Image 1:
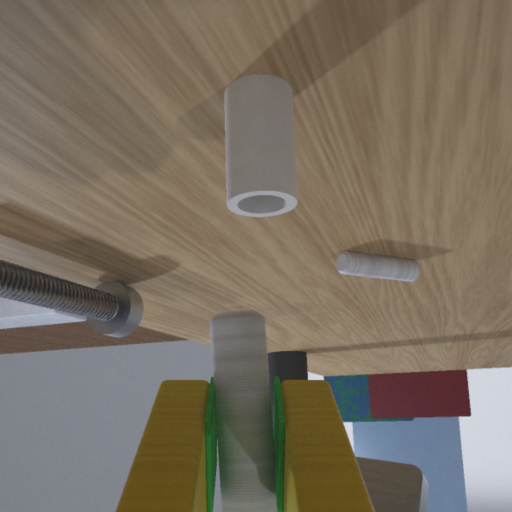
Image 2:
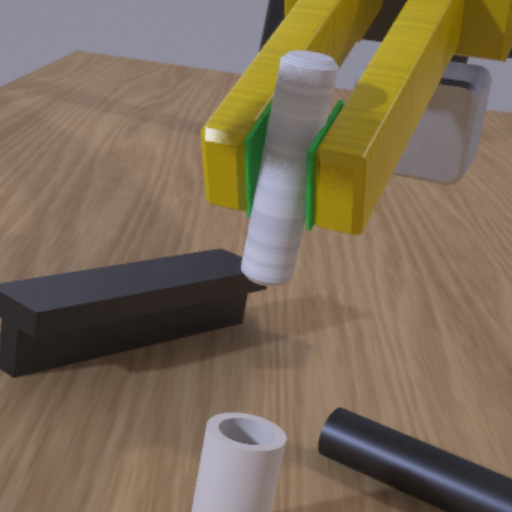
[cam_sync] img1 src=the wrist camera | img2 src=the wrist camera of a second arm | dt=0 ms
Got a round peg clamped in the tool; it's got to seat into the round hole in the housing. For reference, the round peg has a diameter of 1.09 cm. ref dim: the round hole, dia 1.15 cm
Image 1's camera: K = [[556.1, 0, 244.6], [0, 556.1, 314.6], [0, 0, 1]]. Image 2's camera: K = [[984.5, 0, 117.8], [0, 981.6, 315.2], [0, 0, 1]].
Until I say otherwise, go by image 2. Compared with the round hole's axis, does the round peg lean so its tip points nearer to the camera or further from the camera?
Further
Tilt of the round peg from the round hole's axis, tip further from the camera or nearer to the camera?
Further
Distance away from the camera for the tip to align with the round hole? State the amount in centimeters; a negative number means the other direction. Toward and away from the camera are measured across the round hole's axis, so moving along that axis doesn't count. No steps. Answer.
-1.6
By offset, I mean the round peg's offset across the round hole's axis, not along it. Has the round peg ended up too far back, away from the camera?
Yes
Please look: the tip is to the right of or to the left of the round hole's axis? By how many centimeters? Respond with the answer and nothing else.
Left, 0.2 cm
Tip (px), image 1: (236, 313)
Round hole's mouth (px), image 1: (262, 204)
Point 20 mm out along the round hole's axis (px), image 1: (264, 288)
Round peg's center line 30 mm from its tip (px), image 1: (247, 467)
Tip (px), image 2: (265, 277)
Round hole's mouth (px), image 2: (246, 431)
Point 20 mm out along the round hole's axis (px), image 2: (263, 341)
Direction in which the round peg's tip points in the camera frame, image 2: [-0.12, 0.89, 0.45]
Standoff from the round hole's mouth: 2.8 cm
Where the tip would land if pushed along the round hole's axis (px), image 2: (243, 398)
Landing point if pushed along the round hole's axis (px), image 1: (233, 179)
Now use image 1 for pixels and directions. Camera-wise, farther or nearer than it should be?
Nearer
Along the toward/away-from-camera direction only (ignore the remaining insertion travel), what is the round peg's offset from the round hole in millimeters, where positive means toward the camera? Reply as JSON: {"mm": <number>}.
{"mm": 15}
